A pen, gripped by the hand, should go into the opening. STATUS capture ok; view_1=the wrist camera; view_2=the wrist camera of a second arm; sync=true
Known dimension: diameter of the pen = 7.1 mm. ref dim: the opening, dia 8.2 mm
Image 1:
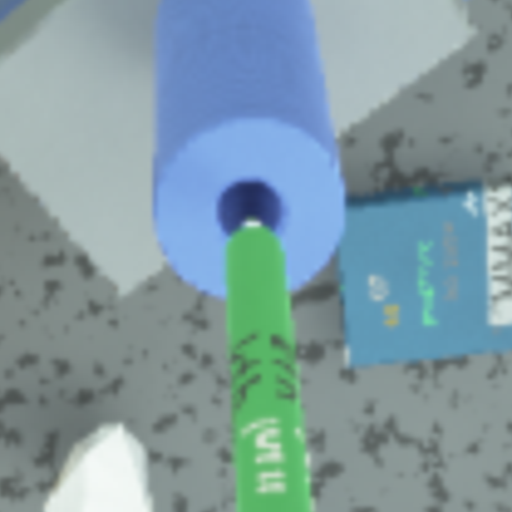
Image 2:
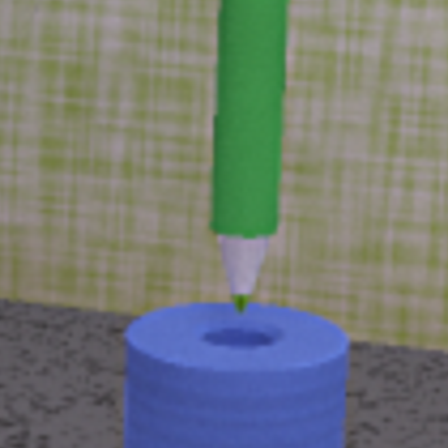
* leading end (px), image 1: [251, 220]
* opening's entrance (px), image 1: [249, 214]
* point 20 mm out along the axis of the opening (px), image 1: [255, 290]
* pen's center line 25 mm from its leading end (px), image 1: [259, 319]
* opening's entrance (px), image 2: [237, 333]
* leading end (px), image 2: [240, 313]
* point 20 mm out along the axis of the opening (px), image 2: [245, 148]
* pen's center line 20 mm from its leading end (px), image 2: [248, 127]
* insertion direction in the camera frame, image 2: [-0.05, 0.96, 0.26]
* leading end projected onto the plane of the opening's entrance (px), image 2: [239, 333]
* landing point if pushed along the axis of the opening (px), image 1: [250, 212]
